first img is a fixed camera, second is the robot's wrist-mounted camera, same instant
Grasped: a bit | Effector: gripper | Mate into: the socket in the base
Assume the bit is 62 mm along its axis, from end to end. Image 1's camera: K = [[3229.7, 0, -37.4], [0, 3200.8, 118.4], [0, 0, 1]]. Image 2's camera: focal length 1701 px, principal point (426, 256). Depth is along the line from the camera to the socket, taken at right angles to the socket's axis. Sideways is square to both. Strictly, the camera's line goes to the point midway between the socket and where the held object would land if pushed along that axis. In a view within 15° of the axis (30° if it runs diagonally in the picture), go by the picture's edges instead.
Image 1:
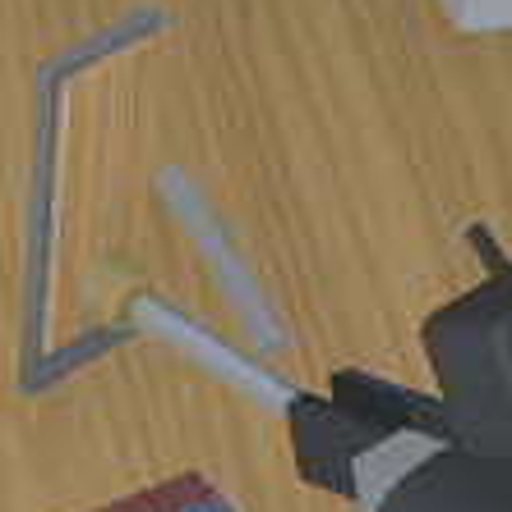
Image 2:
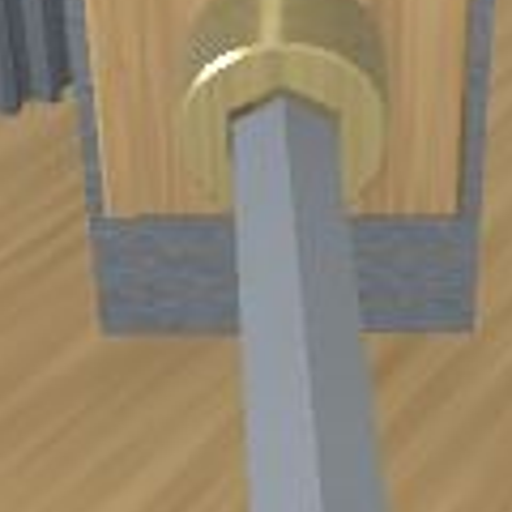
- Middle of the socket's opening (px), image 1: (134, 305)
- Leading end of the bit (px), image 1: (139, 306)
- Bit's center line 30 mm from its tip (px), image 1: (246, 377)
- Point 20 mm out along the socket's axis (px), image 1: (200, 354)
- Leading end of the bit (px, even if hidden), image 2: (282, 143)
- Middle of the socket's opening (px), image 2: (283, 139)
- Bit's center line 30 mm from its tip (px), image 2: (311, 450)
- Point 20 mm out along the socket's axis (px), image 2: (278, 324)
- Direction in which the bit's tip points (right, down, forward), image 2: [-0.12, -0.59, 0.80]
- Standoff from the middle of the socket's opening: 1.7 mm
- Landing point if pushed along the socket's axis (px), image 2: (283, 129)
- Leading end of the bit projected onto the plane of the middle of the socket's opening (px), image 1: (134, 302)
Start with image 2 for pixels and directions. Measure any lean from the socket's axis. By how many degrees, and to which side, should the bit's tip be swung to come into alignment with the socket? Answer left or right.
3.7 degrees, right
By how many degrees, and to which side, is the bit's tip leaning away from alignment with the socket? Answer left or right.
3.7 degrees, left
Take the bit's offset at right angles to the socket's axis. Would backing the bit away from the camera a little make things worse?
No
